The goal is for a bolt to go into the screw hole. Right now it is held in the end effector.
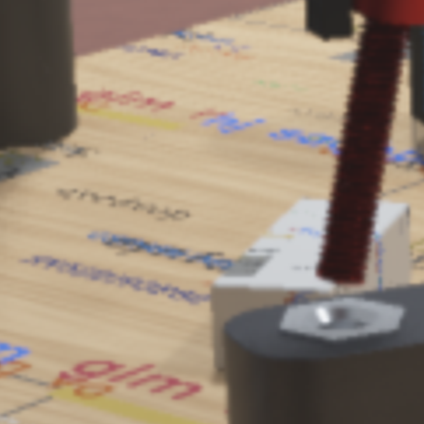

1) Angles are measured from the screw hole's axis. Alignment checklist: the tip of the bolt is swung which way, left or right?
left

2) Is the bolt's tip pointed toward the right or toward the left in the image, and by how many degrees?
Toward the left, 12°

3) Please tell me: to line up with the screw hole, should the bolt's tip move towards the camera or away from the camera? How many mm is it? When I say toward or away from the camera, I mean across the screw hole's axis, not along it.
Away, 2.7 mm
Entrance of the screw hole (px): [342, 318]
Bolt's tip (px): [339, 279]
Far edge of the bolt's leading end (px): [339, 273]
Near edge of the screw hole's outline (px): [342, 326]
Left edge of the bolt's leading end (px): [314, 275]
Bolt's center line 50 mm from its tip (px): [387, 16]
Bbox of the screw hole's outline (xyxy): [314, 309, 369, 326]
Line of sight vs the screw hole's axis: 72 degrees
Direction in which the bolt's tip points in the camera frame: [-0.17, 0.95, 0.26]
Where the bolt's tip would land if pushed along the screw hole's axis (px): [341, 322]
